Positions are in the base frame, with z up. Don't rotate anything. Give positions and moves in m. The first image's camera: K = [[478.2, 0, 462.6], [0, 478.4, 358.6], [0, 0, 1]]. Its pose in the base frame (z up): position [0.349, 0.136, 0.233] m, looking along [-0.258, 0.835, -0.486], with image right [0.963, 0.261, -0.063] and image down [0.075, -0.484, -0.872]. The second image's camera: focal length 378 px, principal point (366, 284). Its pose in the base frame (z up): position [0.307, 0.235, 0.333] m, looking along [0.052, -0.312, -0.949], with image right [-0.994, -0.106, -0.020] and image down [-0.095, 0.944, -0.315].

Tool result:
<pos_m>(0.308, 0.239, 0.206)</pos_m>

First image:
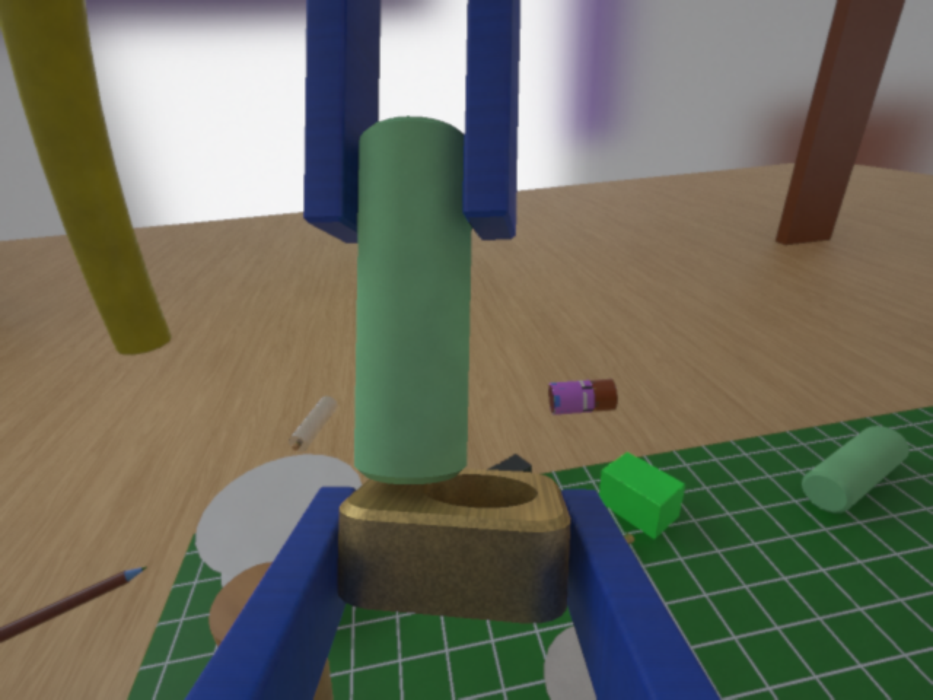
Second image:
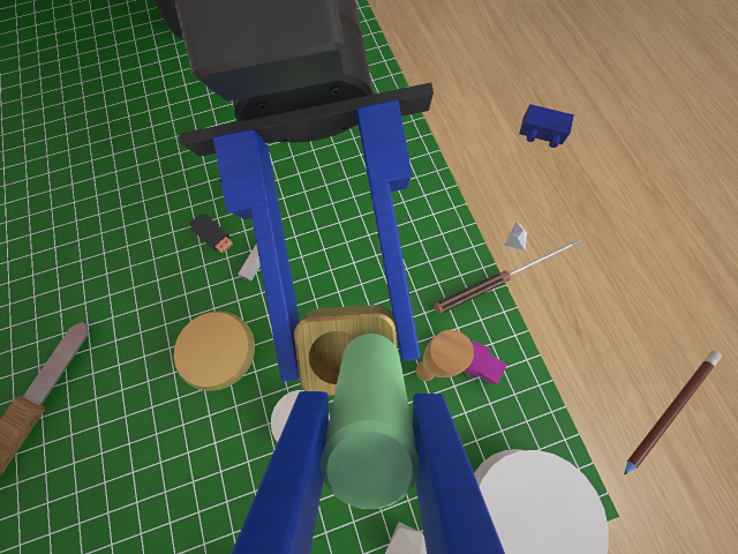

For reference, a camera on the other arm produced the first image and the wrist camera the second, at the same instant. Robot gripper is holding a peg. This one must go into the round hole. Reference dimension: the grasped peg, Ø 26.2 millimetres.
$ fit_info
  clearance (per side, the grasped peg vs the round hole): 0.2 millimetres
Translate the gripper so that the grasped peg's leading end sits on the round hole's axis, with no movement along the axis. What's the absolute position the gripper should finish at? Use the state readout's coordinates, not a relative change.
(0.324, 0.241, 0.206)
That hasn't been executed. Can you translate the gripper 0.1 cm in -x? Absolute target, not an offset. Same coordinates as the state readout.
(0.307, 0.239, 0.206)
